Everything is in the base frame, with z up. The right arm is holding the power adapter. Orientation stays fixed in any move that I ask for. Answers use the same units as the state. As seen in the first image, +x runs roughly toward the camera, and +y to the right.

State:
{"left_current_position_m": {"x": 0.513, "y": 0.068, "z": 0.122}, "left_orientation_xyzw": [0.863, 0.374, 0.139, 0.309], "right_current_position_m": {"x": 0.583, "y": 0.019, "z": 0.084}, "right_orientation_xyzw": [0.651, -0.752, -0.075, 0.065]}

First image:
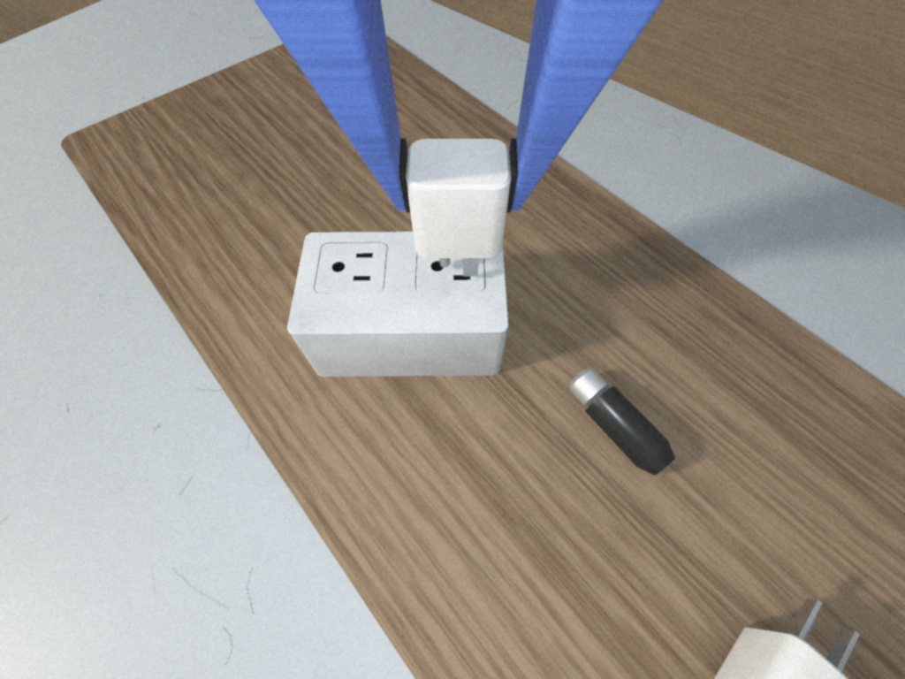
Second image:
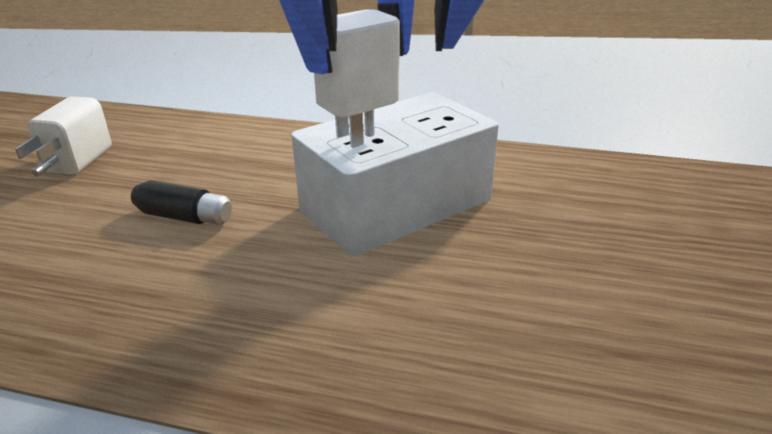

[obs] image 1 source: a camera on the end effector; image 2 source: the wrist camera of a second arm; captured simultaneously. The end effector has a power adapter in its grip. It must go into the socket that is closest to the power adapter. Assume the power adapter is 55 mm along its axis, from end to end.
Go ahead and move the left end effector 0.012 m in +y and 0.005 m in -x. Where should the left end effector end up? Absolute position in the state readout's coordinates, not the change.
{"x": 0.508, "y": 0.080, "z": 0.122}
